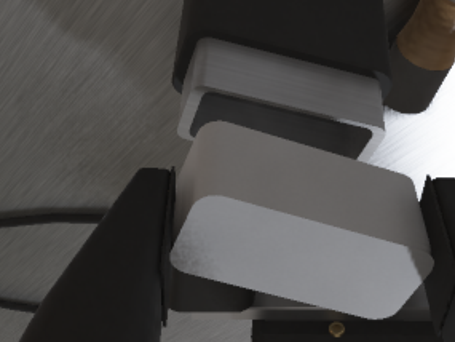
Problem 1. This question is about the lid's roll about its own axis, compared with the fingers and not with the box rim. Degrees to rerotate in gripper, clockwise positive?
-18°

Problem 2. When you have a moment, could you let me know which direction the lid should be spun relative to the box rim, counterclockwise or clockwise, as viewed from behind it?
Counterclockwise

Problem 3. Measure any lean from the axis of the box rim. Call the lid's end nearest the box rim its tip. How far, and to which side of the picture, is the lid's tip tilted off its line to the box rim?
3° to the left

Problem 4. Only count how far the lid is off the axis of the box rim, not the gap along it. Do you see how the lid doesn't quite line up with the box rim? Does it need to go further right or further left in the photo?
It needs to go further left.

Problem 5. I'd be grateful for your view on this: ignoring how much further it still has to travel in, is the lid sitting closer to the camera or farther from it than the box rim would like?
farther

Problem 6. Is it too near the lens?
No

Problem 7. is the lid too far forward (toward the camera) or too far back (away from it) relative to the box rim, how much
too far back, 1.4 mm

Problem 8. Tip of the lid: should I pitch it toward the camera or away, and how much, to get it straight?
Toward, 10°

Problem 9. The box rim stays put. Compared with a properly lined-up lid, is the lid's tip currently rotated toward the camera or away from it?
The tip is rotated 10° away from the camera.
